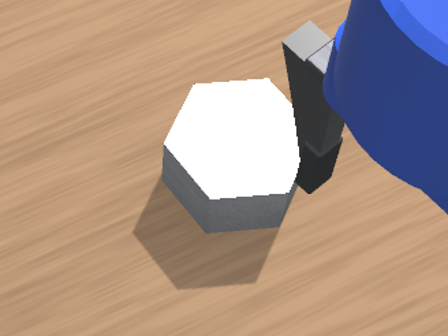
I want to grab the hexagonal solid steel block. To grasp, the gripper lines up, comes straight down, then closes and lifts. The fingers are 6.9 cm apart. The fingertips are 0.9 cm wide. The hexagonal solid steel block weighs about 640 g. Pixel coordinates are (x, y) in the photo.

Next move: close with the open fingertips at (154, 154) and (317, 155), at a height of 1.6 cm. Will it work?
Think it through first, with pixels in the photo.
Way in: clear.
The fingers overlap it by 1.6 cm from their tips.
Width at the pads: 6.2 cm
Once gripped, the pads press on it head-on.
Weight: about 640 g
Center of mass: (236, 156), 0.1 cm horizontally from the middle of where it's gripped
The pads can hold that.
Answer: Yes.
